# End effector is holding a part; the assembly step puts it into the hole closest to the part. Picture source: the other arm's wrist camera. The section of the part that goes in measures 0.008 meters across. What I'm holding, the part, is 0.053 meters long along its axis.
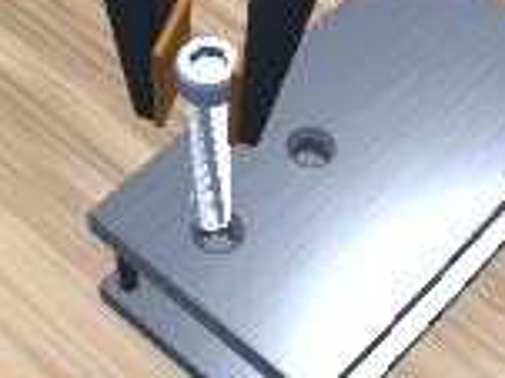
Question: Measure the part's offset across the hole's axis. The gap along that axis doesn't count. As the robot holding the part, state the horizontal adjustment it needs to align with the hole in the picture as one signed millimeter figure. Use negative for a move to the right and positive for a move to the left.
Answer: -1.3 mm
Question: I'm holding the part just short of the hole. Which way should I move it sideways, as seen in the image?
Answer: Right.
